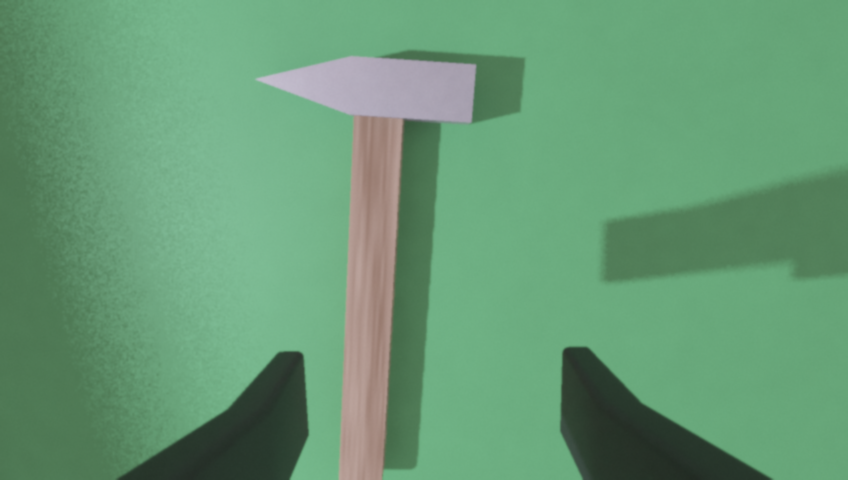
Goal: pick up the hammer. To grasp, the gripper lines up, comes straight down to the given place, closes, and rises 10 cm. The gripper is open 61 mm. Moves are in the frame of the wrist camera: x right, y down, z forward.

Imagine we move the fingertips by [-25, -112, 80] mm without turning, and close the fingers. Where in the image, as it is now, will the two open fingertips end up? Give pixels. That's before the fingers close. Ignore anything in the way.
[289, 51] and [444, 48]

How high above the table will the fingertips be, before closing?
1 mm

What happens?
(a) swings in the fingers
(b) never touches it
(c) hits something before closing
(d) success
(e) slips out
c

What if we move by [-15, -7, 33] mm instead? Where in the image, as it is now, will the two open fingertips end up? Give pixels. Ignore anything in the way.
[280, 340] and [481, 337]

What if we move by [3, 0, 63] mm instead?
[353, 343] and [522, 341]

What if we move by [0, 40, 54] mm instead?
[341, 465] and [520, 463]

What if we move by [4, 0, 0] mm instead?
[324, 395] and [578, 392]

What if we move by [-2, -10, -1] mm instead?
[298, 355] and [554, 351]

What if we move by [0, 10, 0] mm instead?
[306, 436] and [561, 433]

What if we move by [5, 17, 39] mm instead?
[350, 412] and [544, 409]
